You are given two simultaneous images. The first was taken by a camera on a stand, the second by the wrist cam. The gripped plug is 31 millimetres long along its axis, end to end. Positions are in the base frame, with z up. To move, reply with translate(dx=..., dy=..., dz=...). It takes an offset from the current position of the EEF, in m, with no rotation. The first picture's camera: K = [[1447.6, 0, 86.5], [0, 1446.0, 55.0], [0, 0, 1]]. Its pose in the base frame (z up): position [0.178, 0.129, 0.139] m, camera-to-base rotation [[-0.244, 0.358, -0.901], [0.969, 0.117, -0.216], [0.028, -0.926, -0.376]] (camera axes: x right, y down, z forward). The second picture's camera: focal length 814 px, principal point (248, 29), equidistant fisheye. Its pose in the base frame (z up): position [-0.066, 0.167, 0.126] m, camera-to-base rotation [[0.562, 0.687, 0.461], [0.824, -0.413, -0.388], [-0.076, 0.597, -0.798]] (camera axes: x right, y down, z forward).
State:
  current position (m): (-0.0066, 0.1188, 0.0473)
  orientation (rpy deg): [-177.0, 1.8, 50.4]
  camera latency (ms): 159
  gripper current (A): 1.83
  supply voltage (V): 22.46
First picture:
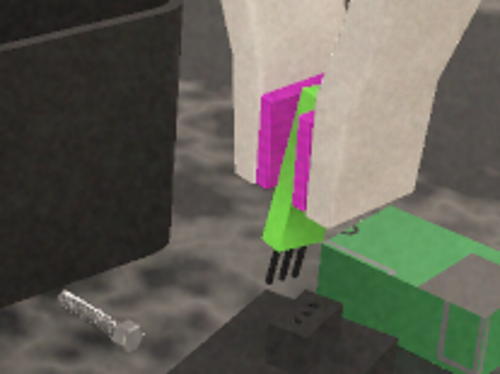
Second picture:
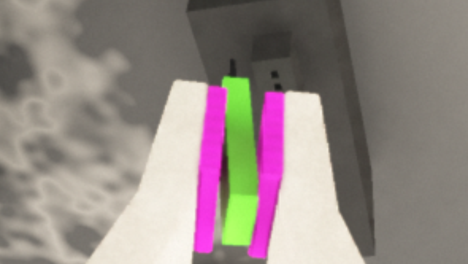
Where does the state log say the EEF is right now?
(-0.0066, 0.1188, 0.0473)
